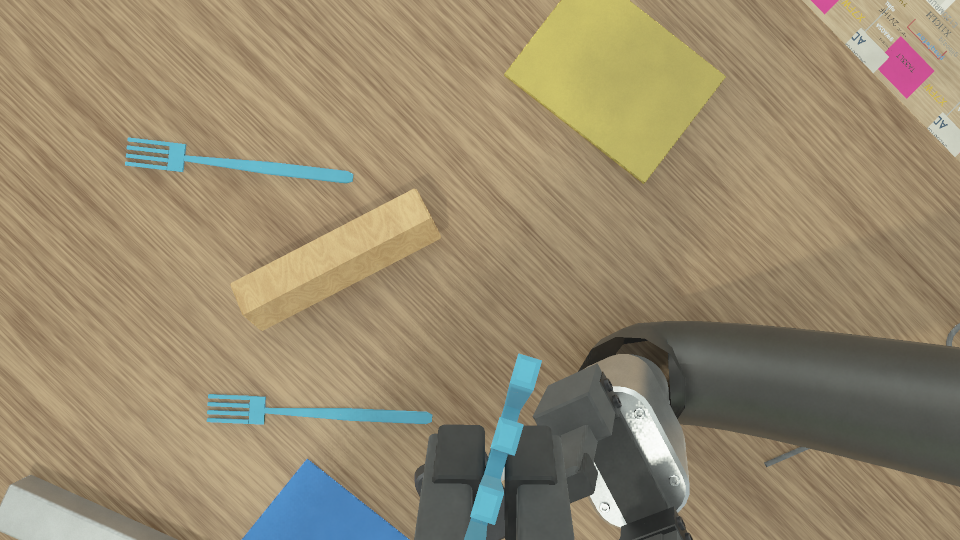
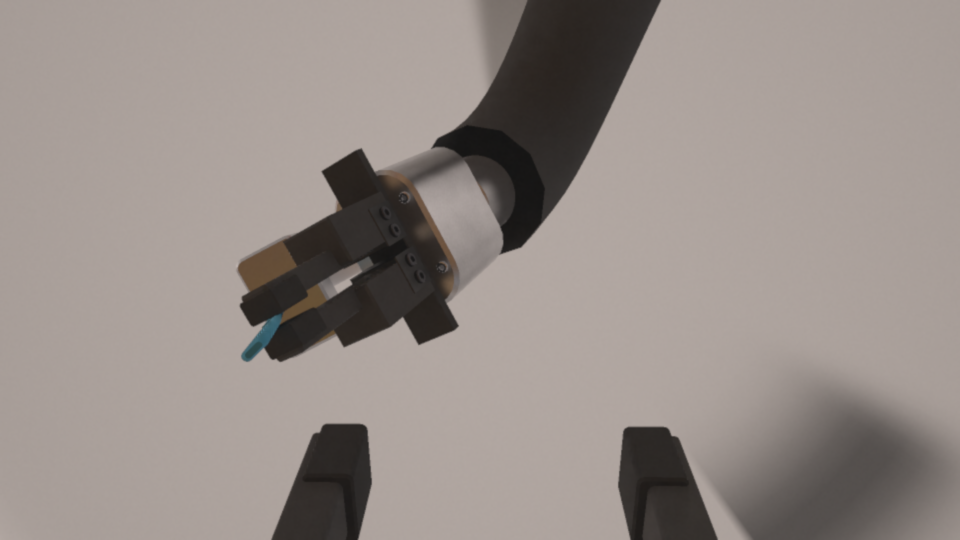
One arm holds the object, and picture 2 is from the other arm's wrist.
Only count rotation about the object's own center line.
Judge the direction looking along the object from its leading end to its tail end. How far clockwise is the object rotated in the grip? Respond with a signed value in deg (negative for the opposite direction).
-17

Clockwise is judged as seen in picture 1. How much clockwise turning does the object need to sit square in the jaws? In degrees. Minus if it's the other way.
-17

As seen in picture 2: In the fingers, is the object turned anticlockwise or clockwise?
Anticlockwise
